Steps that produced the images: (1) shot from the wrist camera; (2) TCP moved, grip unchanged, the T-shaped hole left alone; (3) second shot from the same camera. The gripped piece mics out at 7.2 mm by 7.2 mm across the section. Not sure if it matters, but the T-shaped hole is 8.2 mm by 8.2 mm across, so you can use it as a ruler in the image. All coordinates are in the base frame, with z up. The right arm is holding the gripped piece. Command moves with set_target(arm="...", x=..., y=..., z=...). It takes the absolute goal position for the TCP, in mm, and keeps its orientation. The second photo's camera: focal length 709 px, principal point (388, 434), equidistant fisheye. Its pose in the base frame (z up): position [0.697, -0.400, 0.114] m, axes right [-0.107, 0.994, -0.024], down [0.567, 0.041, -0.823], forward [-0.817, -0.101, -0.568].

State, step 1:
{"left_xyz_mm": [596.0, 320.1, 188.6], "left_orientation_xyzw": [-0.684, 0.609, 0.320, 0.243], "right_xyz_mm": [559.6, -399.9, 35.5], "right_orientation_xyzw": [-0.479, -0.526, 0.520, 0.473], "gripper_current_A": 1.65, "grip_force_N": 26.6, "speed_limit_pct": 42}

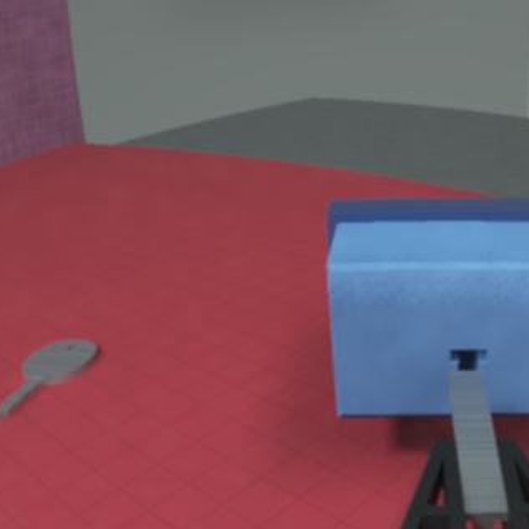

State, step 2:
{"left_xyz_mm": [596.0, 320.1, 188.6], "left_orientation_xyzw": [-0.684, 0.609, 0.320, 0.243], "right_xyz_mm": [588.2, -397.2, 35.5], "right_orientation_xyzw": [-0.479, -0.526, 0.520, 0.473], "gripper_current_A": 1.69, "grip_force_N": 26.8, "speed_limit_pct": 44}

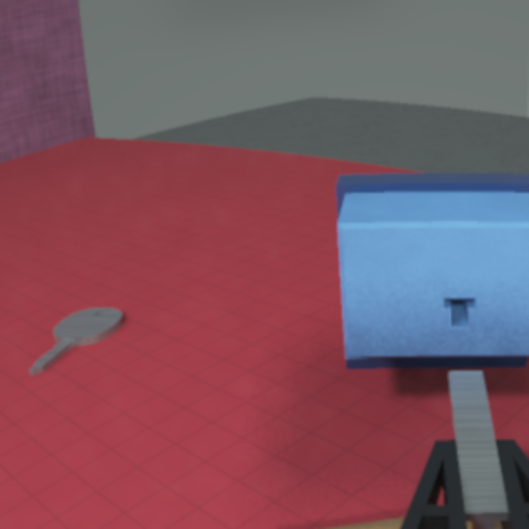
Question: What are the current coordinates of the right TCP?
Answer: [588.2, -397.2, 35.5]

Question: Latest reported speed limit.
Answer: 44%

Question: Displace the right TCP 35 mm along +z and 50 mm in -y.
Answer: set_target(arm="right", x=588.2, y=-447.2, z=70.5)
